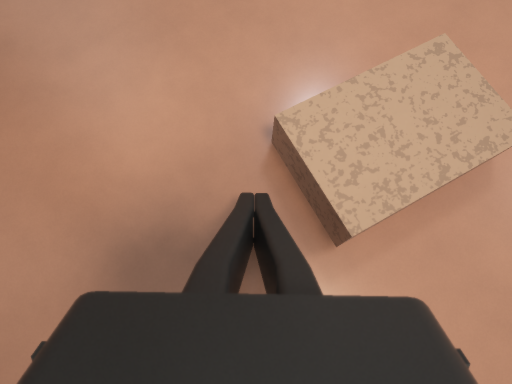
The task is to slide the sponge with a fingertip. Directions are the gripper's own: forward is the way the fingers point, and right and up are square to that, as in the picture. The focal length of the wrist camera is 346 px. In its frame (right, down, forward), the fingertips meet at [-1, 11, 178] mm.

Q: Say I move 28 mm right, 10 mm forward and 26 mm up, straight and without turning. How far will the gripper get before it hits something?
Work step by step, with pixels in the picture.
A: Path of the gripper's tip: [254, 213] to [309, 160]
Height above the table: 12 mm to 21 mm
After 23 mm, a finger hits the sponge at [301, 163].
Answer: About 23 mm

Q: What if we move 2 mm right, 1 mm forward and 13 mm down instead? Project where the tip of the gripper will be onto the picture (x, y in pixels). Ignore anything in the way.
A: [257, 234]
